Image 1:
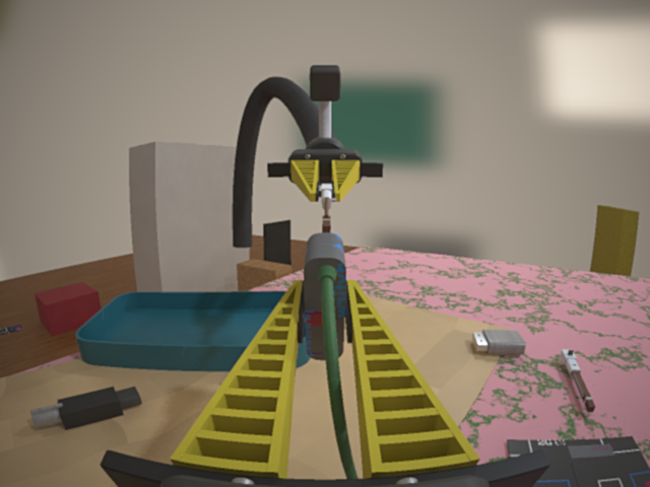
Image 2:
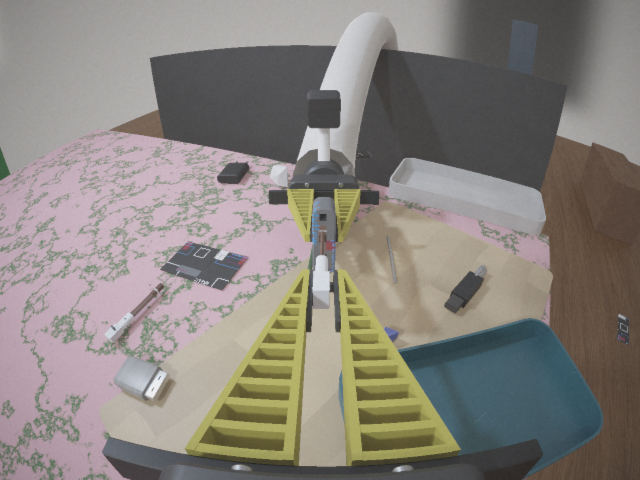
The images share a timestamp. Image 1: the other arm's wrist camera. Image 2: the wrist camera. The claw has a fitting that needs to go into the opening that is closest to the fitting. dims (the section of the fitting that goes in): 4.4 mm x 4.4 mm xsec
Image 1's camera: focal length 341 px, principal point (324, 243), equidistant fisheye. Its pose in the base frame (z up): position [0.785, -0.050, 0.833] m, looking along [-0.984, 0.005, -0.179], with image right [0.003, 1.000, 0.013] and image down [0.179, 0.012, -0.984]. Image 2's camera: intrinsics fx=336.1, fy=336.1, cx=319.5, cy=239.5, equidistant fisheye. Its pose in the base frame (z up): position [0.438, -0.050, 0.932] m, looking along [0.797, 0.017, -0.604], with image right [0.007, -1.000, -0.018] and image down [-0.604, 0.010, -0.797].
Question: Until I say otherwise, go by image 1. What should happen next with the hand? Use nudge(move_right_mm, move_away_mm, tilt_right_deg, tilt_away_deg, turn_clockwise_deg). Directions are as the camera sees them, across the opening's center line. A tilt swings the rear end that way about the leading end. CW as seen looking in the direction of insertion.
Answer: nudge(0.0, 0.0, 0, 0, 0)
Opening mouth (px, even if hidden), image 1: (326, 245)
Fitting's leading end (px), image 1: (326, 230)
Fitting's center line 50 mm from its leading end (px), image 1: (326, 202)
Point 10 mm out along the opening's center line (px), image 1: (326, 237)
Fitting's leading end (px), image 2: (322, 228)
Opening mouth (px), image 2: (322, 217)
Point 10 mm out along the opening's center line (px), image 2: (322, 222)
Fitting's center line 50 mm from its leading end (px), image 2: (321, 265)
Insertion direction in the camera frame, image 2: [0.01, -0.41, 0.91]
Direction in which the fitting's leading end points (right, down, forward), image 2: [0.02, -0.41, 0.91]
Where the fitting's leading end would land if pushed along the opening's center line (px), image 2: (322, 217)
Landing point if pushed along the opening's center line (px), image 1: (326, 245)
